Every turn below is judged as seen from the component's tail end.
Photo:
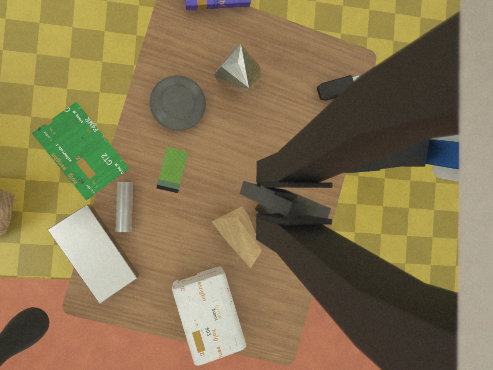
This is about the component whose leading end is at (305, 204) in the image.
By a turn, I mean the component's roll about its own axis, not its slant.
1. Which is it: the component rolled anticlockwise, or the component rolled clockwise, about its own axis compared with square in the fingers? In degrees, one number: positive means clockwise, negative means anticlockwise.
+17.1
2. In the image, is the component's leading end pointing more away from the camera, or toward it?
Away
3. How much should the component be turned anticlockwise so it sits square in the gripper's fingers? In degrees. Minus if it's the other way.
+17.1
